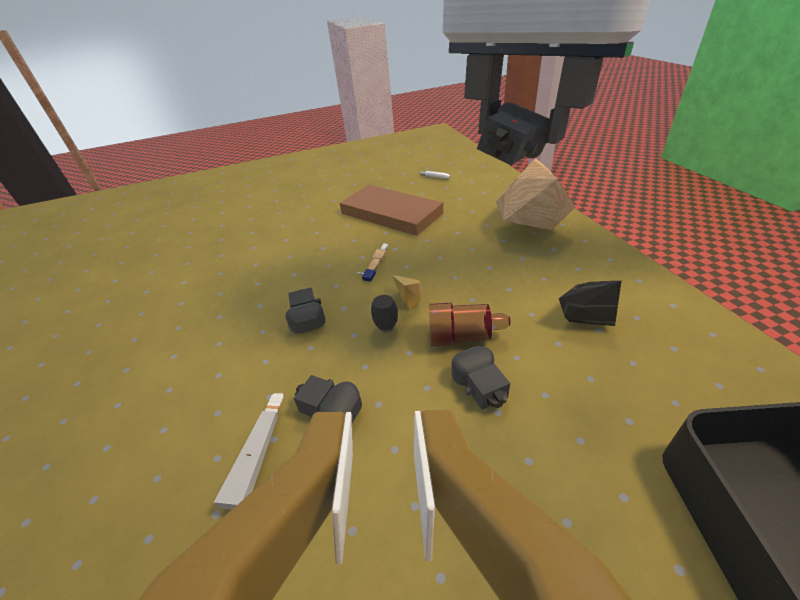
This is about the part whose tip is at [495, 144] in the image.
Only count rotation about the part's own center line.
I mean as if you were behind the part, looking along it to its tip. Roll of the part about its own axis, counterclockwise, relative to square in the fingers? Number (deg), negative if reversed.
16
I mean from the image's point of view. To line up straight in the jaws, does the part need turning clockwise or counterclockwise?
counterclockwise
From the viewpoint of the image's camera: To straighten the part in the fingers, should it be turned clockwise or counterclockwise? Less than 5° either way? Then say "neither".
counterclockwise
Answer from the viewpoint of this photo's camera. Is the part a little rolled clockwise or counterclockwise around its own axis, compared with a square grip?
clockwise
